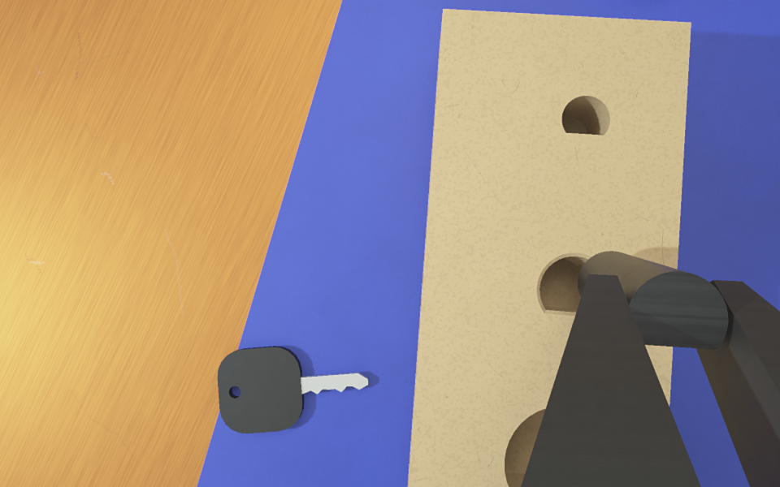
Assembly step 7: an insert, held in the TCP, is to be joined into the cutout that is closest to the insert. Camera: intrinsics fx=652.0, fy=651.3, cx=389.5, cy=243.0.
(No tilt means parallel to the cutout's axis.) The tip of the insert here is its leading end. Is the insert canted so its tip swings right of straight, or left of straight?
Right
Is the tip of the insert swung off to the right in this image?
Yes.
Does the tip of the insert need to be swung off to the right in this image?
No.
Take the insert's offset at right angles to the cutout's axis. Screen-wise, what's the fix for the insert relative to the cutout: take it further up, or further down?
Take it further down on the screen.
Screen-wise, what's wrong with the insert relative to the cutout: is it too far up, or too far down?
It's too far up on the screen.
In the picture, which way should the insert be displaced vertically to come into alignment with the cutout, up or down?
Down
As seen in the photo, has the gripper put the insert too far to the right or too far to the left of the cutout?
It has put it too far to the right.
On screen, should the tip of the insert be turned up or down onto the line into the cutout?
down
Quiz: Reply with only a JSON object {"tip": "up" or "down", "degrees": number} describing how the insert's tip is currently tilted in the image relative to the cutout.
{"tip": "up", "degrees": 5}
